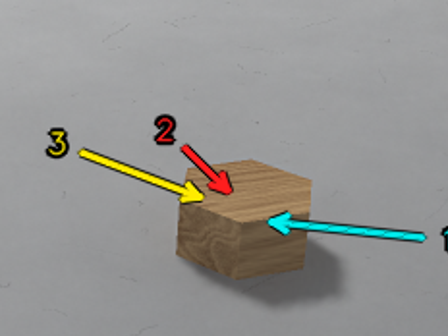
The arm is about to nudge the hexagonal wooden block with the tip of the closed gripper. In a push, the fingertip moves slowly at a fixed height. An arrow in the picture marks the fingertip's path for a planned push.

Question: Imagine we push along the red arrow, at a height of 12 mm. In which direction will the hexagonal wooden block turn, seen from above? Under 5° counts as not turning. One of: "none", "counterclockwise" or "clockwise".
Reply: none
